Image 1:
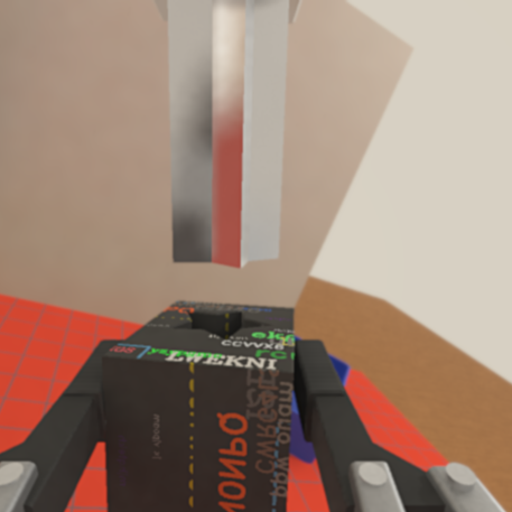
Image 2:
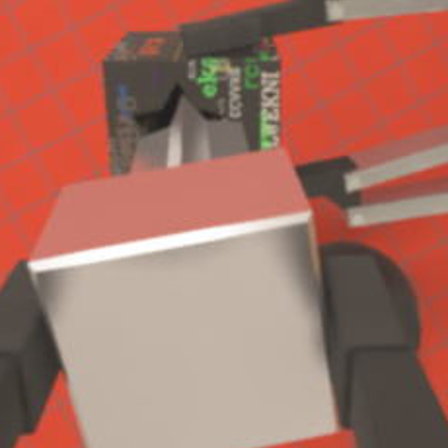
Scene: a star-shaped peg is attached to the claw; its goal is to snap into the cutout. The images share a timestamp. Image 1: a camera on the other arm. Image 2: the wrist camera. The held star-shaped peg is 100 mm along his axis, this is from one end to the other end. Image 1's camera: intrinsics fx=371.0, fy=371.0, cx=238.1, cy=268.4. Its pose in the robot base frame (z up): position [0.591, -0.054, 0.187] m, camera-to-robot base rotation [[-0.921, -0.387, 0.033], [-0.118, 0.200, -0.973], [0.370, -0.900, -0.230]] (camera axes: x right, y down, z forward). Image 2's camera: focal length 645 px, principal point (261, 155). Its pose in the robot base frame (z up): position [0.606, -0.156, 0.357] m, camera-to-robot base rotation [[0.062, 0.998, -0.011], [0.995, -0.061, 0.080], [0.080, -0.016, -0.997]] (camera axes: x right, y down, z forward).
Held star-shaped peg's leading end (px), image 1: (223, 257)
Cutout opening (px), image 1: (219, 321)
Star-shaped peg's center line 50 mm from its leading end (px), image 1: (224, 71)
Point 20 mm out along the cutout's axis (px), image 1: (220, 259)
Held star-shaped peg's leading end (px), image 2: (193, 146)
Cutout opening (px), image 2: (179, 130)
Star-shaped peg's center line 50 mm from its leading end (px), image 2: (194, 218)
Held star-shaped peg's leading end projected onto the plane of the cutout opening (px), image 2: (196, 125)
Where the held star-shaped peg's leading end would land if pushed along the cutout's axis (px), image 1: (221, 327)
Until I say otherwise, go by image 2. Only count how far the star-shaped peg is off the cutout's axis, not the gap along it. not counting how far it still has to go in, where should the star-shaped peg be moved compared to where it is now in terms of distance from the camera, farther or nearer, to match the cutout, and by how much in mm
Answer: farther, 3.2 mm
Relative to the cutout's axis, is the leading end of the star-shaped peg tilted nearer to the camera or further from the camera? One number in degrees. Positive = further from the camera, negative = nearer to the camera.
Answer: 1
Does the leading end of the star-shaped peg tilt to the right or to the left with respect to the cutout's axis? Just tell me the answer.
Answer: Left
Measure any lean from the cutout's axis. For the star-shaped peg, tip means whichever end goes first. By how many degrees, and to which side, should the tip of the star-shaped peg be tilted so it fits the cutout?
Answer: 3° to the right
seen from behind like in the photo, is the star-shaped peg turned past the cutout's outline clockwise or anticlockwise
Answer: anticlockwise
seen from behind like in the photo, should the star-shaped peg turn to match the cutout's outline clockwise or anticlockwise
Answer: clockwise
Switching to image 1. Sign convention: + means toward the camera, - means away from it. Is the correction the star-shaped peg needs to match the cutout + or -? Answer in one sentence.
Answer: The correction is -.
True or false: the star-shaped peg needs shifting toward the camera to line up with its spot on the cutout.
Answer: False
